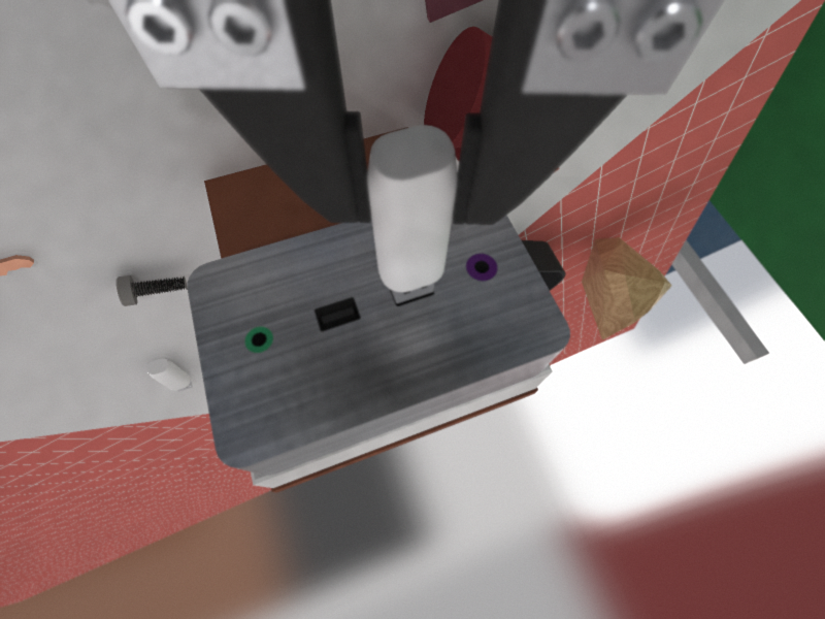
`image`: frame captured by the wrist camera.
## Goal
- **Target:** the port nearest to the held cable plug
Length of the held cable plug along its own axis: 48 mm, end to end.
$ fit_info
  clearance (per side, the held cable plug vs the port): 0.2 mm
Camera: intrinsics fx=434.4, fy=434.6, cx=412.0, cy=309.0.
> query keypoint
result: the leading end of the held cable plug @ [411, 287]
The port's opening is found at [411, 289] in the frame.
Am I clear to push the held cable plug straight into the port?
Yes. It's lined up and straight, so guide it straight in.
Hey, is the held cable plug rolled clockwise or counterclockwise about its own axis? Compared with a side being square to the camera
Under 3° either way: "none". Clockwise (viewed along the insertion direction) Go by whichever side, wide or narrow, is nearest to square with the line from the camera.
counterclockwise
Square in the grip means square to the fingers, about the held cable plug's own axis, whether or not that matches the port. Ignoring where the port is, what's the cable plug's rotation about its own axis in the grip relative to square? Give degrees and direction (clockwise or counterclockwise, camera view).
21° counterclockwise
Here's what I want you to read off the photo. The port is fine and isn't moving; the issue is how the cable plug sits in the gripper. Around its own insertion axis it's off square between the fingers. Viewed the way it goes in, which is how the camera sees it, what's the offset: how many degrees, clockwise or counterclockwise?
21 degrees counterclockwise
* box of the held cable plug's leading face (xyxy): [388, 271, 433, 304]
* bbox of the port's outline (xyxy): [388, 273, 435, 307]
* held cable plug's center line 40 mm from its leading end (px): [412, 186]
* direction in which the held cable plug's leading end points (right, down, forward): [-0.01, 0.42, 0.91]
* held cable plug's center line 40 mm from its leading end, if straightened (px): [412, 186]
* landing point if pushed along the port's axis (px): [411, 290]
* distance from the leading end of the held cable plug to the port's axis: 0.1 mm
